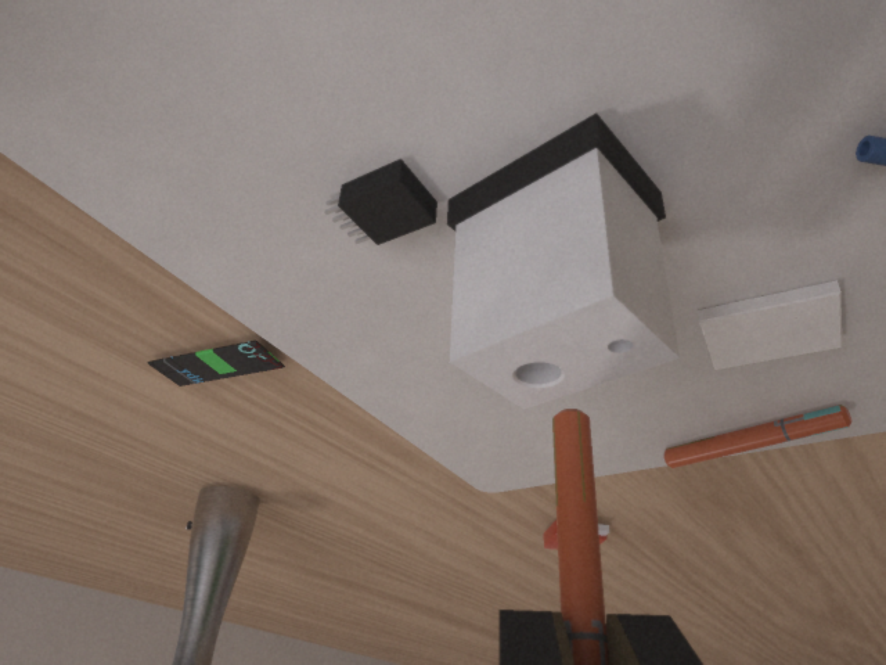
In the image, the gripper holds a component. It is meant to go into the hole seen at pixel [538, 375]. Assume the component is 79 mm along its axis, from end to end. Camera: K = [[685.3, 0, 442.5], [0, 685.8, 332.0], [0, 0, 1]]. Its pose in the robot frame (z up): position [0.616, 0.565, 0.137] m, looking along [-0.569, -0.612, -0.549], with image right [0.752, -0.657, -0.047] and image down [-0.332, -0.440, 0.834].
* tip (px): (570, 413)
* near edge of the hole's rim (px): (537, 363)
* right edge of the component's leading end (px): (582, 413)
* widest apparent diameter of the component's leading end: 24 px
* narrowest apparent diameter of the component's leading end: 11 px
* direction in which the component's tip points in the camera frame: [0.05, -0.83, 0.55]
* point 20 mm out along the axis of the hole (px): (541, 451)
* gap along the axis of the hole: 2 mm
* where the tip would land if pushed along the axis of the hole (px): (570, 405)
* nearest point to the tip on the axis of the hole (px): (538, 384)
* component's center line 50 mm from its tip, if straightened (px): (583, 618)

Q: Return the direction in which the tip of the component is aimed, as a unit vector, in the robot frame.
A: [0.00, 0.00, -1.00]

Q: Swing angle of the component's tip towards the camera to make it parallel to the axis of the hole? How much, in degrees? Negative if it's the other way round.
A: 0

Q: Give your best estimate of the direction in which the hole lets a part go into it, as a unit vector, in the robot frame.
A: [0.00, 0.00, -1.00]

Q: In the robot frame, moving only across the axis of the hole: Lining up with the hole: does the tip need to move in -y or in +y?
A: +y

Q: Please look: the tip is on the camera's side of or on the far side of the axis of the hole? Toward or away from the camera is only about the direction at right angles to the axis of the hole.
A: far side
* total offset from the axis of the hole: 18 mm
